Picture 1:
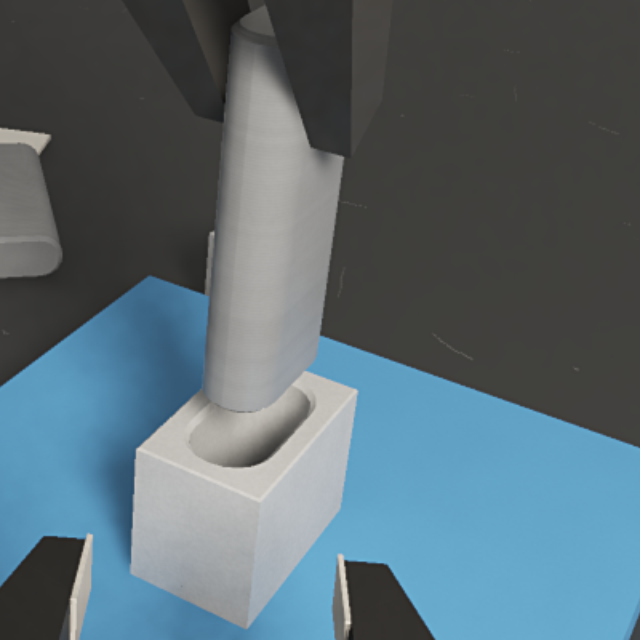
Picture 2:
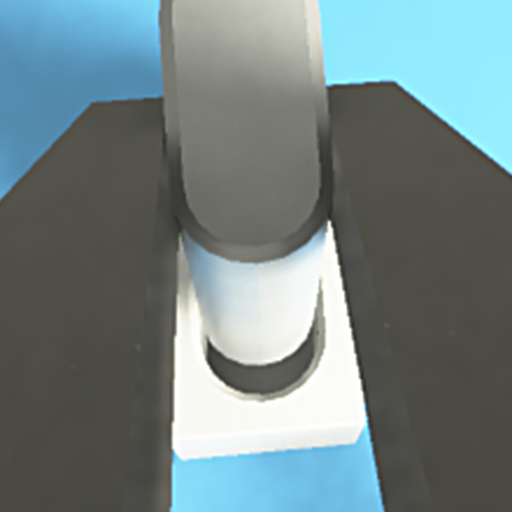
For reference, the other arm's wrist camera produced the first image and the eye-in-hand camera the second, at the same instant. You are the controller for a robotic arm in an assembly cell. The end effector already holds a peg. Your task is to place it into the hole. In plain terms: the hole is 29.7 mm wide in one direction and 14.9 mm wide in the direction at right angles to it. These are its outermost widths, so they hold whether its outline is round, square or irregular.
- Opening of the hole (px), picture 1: [251, 417]
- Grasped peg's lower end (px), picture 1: [260, 373]
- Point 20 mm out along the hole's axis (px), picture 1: [261, 323]
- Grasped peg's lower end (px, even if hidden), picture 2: [252, 250]
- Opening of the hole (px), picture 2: [254, 276]
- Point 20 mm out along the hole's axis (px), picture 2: [251, 245]
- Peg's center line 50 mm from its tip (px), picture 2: [247, 145]
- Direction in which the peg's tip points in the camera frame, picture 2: [-0.08, 0.25, 0.97]
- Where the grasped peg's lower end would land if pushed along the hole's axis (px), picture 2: [253, 263]
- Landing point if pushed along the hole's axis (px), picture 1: [256, 412]
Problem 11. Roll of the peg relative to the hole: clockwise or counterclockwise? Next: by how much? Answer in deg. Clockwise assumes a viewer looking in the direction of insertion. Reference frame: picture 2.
0°
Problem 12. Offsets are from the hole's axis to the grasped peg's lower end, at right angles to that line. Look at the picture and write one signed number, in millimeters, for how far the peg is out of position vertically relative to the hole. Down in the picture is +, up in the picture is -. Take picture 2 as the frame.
-1.7 mm
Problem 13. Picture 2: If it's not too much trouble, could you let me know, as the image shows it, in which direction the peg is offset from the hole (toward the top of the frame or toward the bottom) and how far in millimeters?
Toward the top of the frame, 1.7 mm
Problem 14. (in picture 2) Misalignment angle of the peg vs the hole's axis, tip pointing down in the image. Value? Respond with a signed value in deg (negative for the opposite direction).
0
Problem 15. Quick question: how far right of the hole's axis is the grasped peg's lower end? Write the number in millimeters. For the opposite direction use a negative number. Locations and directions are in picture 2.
-0.2
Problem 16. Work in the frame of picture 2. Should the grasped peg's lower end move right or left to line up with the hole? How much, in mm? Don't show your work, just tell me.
Right, 0.2 mm
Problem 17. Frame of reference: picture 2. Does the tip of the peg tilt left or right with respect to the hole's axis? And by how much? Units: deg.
Left, 1°
